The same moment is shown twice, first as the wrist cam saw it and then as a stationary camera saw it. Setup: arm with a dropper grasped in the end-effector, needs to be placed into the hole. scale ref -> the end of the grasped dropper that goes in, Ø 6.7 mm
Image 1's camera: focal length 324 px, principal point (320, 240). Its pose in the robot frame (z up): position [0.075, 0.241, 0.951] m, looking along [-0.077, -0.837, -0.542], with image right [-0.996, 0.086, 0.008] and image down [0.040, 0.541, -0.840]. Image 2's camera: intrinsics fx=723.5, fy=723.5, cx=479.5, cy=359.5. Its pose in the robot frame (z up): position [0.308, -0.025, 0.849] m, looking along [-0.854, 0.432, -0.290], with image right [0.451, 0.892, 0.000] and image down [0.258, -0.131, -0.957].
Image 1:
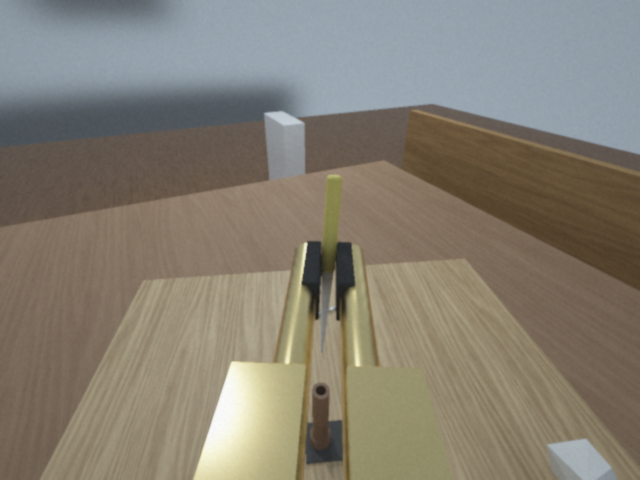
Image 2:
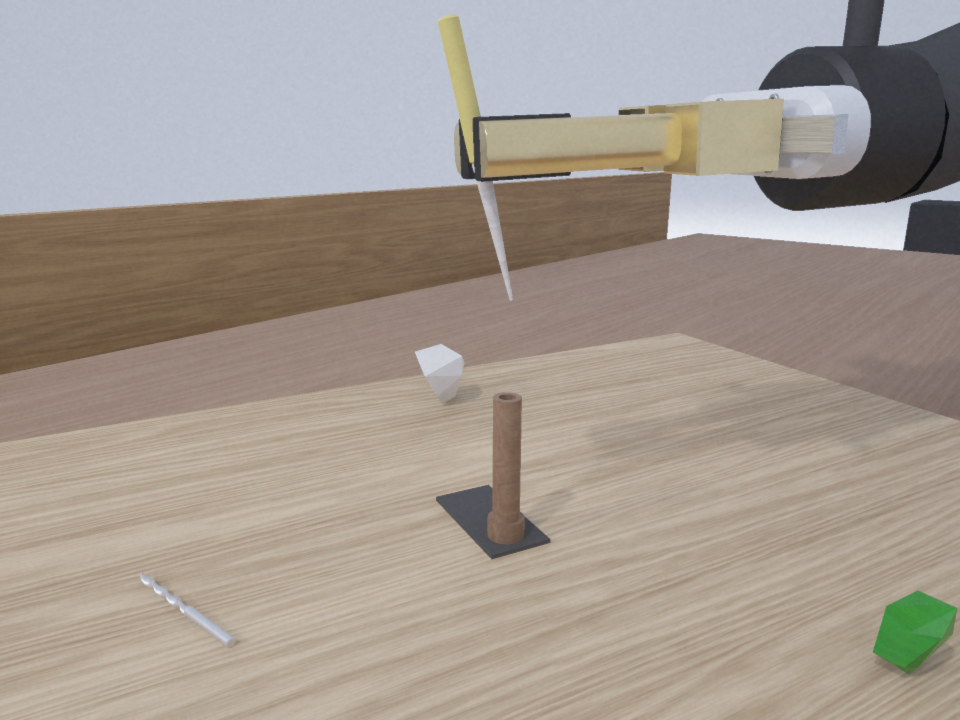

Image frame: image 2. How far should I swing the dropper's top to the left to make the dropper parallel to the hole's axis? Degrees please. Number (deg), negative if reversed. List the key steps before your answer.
Tip at (511, 299)
50 mm back along its center line: (483, 174)
If it were straight, that would be at (513, 170)
The difference has a component of 29.7 px to the left
At about 2.64 px/mm, that's 29.7 / 2.64 = 11.2 mm
Its top leans asin(11.2 / 50) = 13° that way, so its tip points to the right
So: -13

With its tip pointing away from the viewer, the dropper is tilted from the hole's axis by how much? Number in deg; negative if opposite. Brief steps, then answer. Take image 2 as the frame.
If it were straight, the dropper would be seen about 78° from end-on
It's seen about 76° from end-on
Its top leans 78 - 76 = 2° toward the viewer, so its tip points away from the viewer
So: 2
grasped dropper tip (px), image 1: (321, 352)
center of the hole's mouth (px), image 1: (320, 390)
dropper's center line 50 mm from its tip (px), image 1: (327, 277)
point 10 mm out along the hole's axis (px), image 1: (321, 381)
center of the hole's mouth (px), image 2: (507, 397)
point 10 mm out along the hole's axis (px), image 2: (507, 374)
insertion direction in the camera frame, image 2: [0.00, 0.96, 0.29]
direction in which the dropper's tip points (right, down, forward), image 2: [0.23, 0.92, 0.32]
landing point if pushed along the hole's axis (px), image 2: (510, 396)
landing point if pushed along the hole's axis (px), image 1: (321, 392)

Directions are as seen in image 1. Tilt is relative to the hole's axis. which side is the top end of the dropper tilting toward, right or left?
right

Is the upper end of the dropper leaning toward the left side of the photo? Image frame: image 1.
No
